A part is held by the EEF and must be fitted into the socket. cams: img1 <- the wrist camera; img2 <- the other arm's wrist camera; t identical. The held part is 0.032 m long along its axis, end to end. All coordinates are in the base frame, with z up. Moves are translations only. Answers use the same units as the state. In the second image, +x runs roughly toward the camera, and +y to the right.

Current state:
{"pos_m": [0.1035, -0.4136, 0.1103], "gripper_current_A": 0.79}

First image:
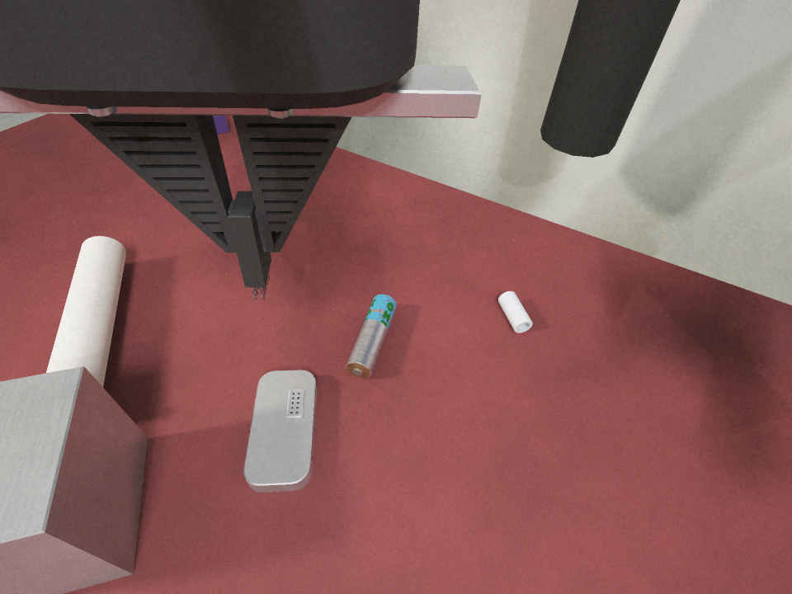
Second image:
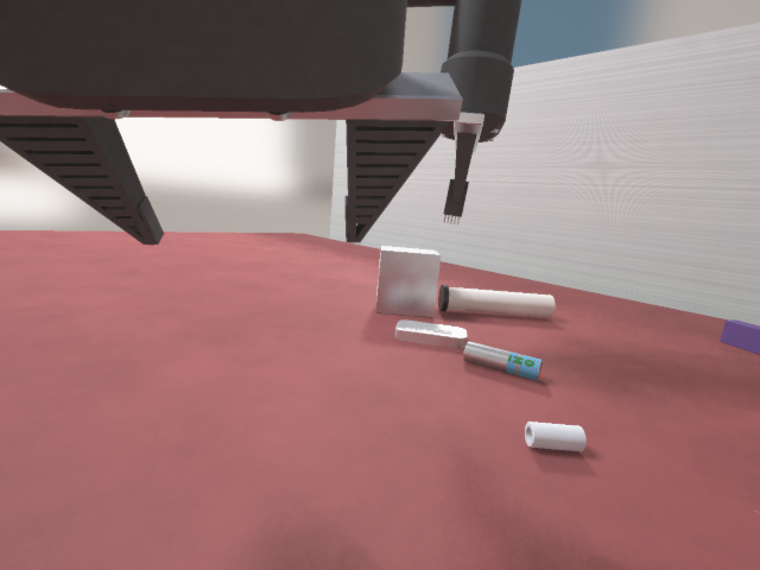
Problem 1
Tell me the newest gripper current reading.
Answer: 0.79 A
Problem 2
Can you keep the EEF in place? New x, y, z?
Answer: [0.1035, -0.4136, 0.1103]
